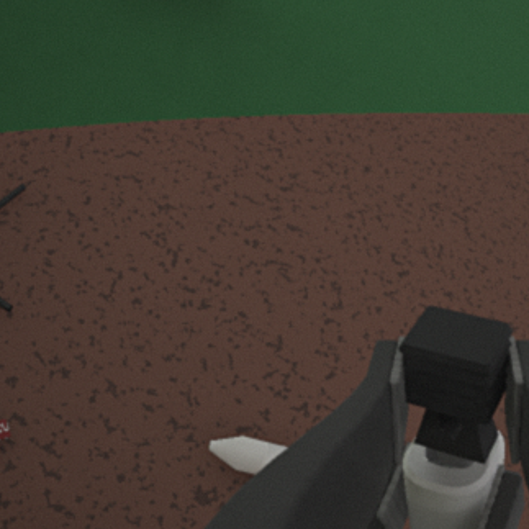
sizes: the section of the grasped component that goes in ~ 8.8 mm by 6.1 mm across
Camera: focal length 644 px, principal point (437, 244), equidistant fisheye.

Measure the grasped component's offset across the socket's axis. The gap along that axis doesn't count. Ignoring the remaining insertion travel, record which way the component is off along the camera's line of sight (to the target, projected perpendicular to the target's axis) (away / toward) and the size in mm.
Toward, 1.5 mm
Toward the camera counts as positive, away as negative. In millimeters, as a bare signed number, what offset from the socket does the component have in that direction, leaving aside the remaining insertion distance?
1.5
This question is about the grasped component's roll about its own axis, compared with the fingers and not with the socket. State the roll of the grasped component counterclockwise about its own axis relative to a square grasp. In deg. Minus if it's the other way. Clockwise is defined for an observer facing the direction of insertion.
-21
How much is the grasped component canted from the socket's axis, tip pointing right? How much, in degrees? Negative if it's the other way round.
-1
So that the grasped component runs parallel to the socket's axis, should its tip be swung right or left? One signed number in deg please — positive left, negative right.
-1
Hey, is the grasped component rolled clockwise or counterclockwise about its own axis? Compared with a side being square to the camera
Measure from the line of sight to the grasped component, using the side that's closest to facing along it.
clockwise
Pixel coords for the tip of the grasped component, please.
(456, 457)
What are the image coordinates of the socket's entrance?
(445, 454)
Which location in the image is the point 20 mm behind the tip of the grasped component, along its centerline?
(456, 395)
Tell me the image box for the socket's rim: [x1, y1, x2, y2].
[424, 441, 466, 467]
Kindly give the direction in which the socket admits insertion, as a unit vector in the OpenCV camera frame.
[0.04, 0.87, 0.49]
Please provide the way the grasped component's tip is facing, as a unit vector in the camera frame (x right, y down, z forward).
[0.02, 0.86, 0.51]
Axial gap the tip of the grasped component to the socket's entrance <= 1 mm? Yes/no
yes
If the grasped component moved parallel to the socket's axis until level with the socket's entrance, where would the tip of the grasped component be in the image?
(456, 458)
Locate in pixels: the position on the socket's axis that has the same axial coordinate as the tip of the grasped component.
(445, 453)
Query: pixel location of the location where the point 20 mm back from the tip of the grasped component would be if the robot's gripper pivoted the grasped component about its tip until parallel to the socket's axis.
(454, 394)
